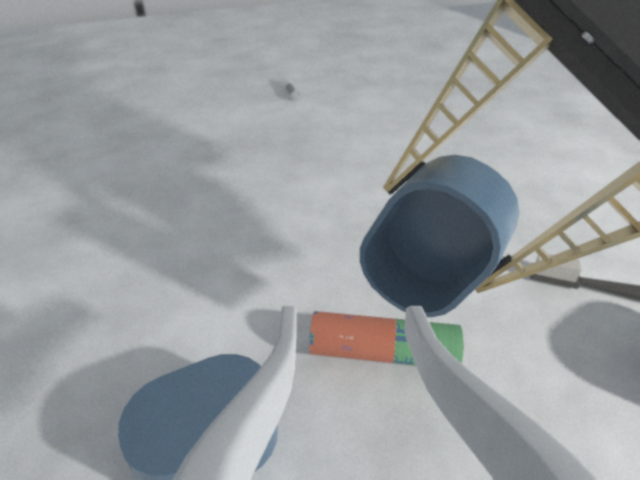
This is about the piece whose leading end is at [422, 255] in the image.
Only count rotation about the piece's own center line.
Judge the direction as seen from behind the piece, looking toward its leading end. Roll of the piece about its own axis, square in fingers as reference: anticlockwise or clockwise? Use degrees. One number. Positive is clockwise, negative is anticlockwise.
11
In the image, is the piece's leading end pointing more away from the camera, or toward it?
Toward
